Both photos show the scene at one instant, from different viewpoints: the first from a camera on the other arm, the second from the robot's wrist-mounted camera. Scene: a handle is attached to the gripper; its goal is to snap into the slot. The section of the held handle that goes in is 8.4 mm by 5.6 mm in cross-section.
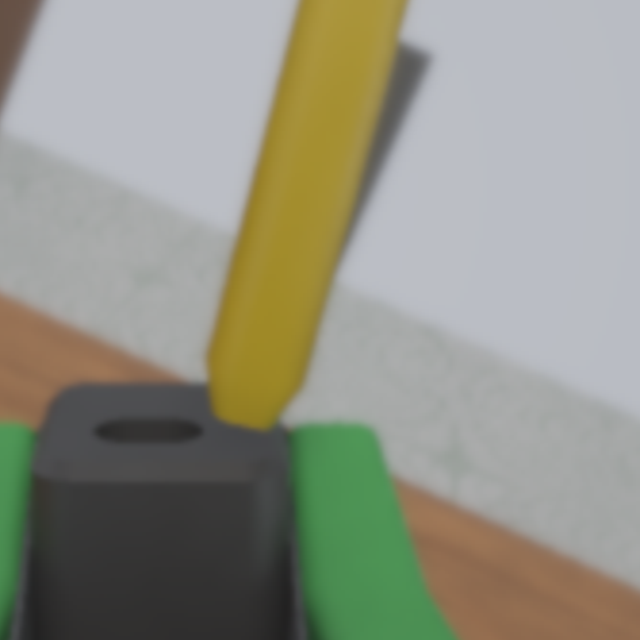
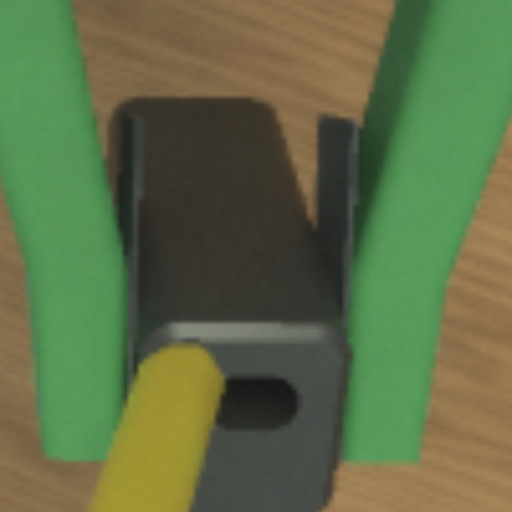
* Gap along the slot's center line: 3.4 mm
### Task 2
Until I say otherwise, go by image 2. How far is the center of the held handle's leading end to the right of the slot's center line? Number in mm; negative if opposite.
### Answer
-5.7
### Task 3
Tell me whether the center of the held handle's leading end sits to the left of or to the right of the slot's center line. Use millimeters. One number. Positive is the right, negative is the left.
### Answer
-5.7
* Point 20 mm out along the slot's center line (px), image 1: [147, 199]
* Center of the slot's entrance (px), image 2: [253, 404]
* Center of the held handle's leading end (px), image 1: [242, 418]
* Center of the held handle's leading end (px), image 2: [186, 360]
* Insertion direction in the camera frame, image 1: [0.00, 0.99, 0.16]
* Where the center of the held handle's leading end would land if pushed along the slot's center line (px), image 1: [241, 459]
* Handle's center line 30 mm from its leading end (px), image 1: [339, 54]
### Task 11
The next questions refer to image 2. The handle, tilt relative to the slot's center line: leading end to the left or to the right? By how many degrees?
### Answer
Right, 13 degrees
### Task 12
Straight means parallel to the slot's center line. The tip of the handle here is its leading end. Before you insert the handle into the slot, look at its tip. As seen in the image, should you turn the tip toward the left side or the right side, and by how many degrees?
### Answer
The left side, 13 degrees
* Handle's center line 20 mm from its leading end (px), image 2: [152, 467]
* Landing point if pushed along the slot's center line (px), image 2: [183, 342]
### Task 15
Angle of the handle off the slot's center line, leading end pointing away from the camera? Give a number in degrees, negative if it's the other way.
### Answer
5
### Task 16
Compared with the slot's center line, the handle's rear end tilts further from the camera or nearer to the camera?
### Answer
Nearer
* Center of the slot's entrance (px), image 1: [148, 430]
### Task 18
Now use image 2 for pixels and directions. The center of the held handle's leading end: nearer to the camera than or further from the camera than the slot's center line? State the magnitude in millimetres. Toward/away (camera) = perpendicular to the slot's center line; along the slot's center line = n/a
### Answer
Nearer, 8.8 mm
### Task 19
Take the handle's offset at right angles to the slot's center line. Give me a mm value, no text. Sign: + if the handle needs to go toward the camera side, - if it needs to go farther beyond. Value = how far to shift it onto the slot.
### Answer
-8.8
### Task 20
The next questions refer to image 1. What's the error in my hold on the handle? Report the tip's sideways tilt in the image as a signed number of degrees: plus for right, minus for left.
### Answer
-14°
